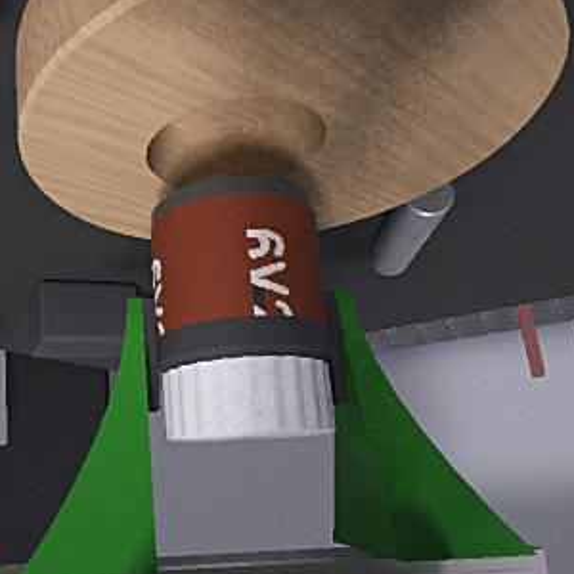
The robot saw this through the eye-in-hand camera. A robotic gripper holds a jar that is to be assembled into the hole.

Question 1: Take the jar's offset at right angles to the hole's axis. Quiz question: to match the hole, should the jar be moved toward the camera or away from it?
Toward it
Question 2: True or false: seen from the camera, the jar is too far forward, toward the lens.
False
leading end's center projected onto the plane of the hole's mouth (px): (226, 172)
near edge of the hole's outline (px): (229, 99)
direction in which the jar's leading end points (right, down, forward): [-0.05, -0.97, 0.24]
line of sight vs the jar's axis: 65 degrees
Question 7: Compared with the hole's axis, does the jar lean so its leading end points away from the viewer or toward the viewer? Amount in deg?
1 degree away
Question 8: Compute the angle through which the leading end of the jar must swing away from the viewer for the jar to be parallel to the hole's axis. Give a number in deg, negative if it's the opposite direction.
-1
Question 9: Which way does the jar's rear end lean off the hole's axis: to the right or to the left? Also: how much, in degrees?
2 degrees left
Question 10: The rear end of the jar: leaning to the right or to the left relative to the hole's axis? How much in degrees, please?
2 degrees left
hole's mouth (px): (234, 150)
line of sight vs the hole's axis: 61 degrees
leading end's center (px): (230, 206)
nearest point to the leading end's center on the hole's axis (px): (238, 186)
